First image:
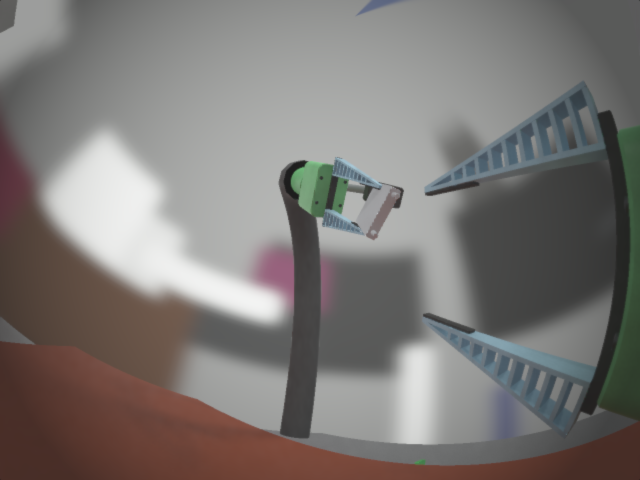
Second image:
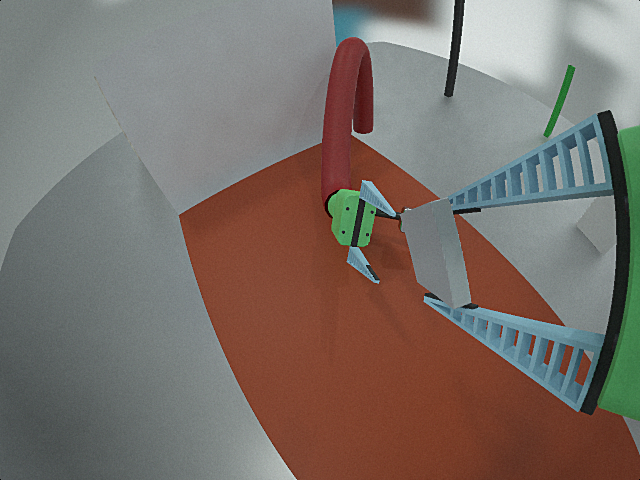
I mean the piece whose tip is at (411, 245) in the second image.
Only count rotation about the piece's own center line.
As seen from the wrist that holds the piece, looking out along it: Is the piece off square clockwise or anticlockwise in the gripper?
anticlockwise
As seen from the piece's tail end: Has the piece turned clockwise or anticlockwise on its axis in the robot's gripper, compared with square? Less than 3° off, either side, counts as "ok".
anticlockwise
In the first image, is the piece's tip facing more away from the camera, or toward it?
toward
